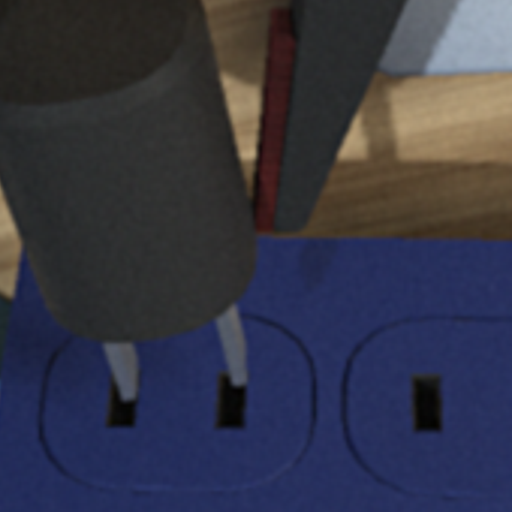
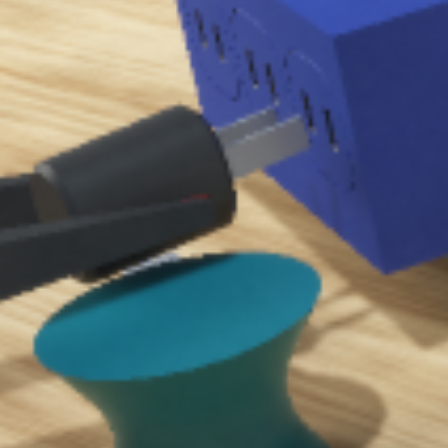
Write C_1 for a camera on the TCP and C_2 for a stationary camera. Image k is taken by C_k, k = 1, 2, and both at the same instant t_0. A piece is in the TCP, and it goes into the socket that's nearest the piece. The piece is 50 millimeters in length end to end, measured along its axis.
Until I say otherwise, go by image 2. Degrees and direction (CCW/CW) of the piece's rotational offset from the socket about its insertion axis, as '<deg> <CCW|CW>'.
5 CCW

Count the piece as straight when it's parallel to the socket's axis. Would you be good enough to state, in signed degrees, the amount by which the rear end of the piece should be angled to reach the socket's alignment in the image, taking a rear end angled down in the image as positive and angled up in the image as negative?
-5°

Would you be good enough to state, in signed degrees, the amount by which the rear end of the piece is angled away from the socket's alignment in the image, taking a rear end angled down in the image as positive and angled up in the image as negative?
+5°

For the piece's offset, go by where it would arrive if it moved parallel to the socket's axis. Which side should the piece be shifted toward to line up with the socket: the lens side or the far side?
the lens side

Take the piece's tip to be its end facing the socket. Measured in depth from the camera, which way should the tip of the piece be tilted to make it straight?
Toward the camera

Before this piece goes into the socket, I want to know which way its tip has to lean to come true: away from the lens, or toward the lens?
Toward the lens
